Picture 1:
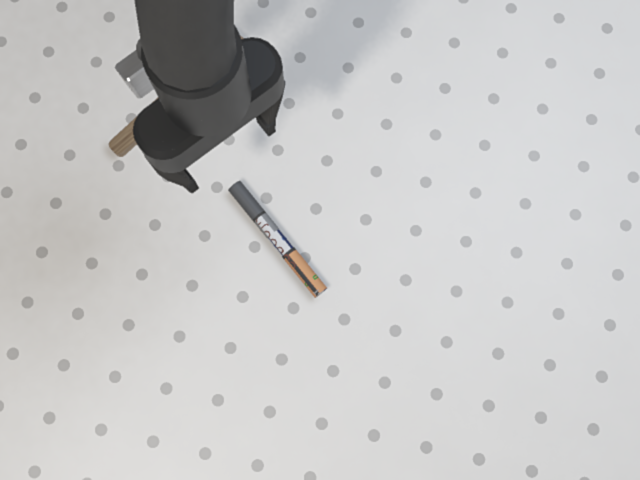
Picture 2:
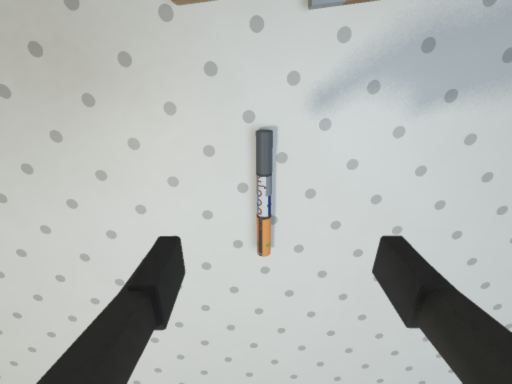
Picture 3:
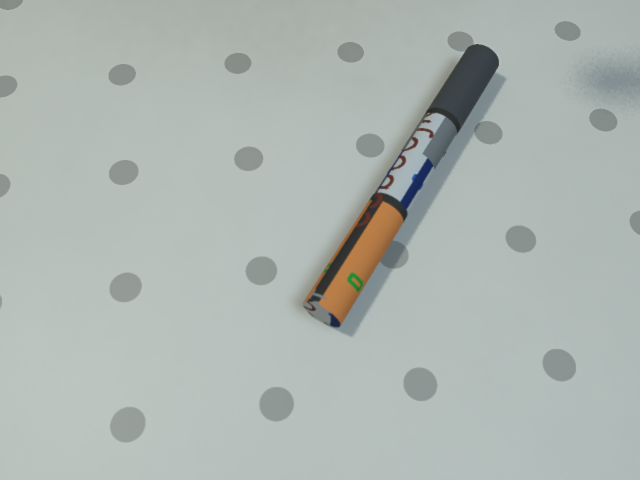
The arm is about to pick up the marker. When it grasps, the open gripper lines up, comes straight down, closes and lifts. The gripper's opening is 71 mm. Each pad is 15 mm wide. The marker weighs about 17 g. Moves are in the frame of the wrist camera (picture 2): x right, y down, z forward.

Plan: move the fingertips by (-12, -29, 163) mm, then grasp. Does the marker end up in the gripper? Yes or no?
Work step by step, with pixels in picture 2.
Open fingertips: (218, 186) and (287, 186)
Their height above the table: 5 mm
Way in: clear.
The fingers overlap it by 11 mm from their tips.
Width at the pads: 16 mm
Once gripped, the pads press on it head-on.
Weight: about 17 g
Center of mass: (264, 198), 12 mm horizontally from the middle of where it's gripped
The pads can hold that.
Answer: Yes

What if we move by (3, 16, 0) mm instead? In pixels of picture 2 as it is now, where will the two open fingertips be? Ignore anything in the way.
(192, 297) and (384, 296)
